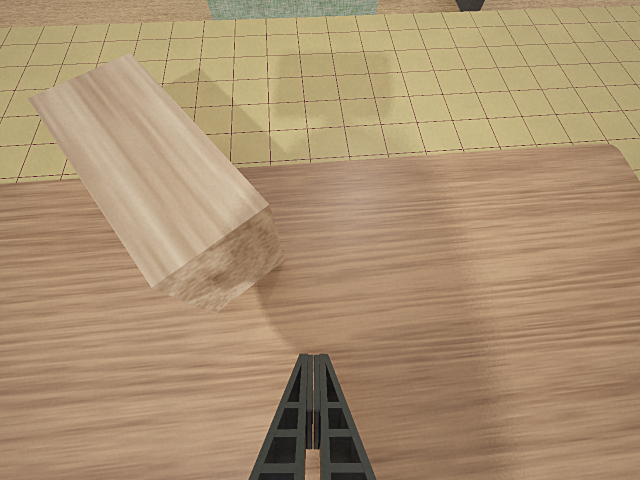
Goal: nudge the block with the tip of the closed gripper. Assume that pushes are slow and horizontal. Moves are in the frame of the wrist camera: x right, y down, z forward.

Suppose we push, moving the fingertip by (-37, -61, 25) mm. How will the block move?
It slides, and turns counterclockwise by about 10° (seen from above).
